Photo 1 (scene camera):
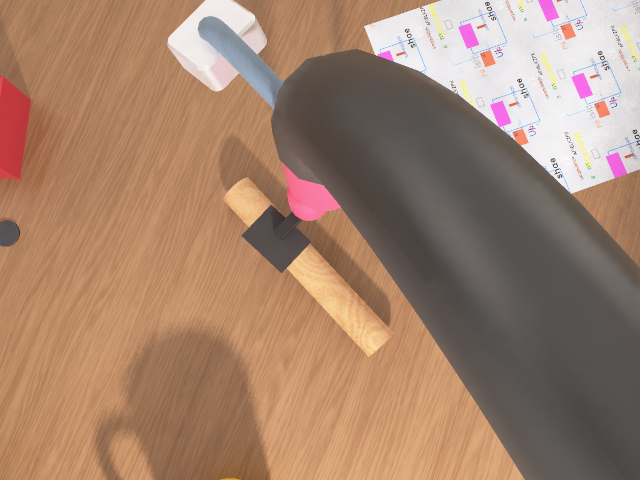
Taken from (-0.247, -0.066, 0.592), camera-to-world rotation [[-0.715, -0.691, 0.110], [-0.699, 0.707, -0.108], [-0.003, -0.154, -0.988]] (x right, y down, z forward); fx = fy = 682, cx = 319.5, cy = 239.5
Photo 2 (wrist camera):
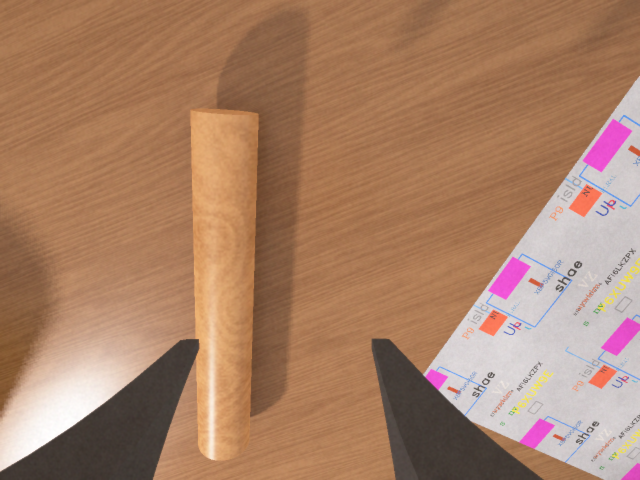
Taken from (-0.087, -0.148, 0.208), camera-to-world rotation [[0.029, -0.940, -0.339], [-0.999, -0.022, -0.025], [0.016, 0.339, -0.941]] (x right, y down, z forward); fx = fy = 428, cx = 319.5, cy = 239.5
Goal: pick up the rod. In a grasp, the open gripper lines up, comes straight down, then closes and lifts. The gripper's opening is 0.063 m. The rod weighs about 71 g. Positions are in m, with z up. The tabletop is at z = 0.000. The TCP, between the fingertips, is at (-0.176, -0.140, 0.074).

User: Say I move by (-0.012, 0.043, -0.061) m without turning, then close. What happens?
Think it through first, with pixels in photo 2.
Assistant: Open fingertips: (146, 294) and (271, 293)
Their height above the table: 0.012 m
Way in: clear.
The fingers overlap it by 0.017 m from their tips.
Width at the pads: 0.028 m
Once gripped, the pads press on it head-on.
Weight: about 71 g
Center of mass: (224, 299), 0.002 m horizontally from the middle of where it's gripped
The pads can hold that.
Answer: It's held firmly, and lifts cleanly.

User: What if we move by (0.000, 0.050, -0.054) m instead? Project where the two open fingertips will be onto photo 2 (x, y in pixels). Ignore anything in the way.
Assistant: (123, 278) and (254, 277)

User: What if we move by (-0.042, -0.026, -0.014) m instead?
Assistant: (273, 410) and (419, 409)
